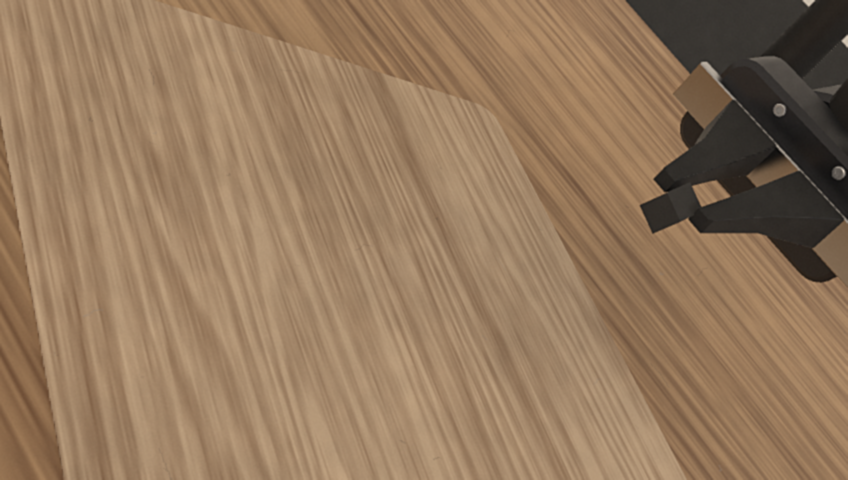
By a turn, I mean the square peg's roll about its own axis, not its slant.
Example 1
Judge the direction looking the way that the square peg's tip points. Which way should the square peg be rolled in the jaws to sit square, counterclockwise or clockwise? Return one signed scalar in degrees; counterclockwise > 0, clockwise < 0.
-19
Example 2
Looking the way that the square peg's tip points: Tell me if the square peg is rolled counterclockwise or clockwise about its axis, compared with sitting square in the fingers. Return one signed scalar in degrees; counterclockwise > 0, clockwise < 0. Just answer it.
19
